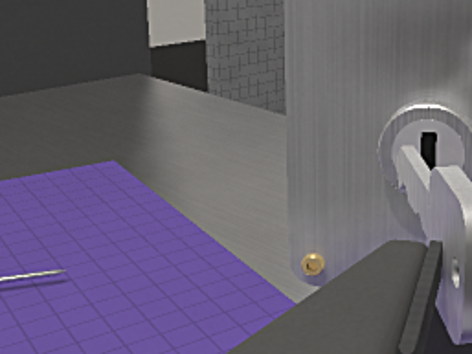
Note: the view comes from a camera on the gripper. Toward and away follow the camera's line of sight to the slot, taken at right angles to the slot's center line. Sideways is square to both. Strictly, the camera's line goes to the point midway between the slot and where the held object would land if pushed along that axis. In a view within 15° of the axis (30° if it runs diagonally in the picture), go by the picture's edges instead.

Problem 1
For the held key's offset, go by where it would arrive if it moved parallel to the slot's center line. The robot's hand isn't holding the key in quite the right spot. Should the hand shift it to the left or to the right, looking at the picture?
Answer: It should shift it to the right.

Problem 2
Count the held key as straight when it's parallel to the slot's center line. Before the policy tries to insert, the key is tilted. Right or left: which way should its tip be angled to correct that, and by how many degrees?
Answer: Right, 19 degrees

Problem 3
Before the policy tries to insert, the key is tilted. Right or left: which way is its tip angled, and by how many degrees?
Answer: Left, 19 degrees
